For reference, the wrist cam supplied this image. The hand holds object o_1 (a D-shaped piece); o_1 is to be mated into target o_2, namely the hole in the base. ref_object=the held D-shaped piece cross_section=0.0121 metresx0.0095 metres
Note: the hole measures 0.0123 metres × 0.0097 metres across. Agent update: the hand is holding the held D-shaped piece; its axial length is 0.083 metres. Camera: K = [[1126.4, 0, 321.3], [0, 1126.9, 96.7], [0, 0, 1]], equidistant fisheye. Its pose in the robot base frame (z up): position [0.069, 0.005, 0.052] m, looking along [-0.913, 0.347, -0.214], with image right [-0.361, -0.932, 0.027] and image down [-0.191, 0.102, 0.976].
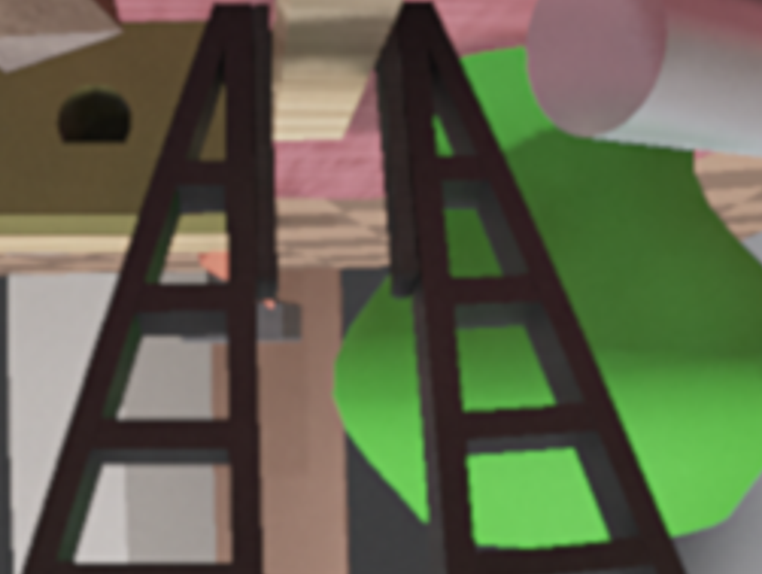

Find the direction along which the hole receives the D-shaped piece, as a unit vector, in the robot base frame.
[-0.91, 0.42, 0.00]
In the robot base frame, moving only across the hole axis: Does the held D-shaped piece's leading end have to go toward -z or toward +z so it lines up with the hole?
-z
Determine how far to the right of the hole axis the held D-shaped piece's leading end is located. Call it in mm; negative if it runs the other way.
33.5
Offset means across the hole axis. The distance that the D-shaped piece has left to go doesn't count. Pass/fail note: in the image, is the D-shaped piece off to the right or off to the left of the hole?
Off to the right
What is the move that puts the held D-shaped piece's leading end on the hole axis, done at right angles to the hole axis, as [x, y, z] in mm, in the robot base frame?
[14.0, 30.4, -1.7]
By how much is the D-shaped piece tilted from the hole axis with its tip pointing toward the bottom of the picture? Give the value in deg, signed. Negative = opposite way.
0
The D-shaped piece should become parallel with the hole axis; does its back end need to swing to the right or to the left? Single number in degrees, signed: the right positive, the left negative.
0
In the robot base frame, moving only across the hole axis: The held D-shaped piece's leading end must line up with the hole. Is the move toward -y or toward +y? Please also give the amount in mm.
+y, 30.4 mm
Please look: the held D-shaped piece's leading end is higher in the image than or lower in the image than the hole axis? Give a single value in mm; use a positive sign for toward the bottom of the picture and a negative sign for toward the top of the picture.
0.8
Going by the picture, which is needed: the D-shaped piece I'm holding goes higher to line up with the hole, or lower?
higher
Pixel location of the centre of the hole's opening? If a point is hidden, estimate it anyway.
[94, 121]
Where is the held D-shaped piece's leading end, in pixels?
[307, 116]
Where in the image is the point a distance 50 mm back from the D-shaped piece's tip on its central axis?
[330, 23]
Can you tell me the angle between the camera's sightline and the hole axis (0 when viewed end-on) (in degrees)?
14°
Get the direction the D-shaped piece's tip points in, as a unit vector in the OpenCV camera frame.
[-0.06, 0.22, 0.97]
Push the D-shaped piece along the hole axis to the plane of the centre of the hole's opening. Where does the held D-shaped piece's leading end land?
[304, 130]
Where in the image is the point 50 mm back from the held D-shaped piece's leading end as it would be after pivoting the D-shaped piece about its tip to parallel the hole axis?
[330, 23]
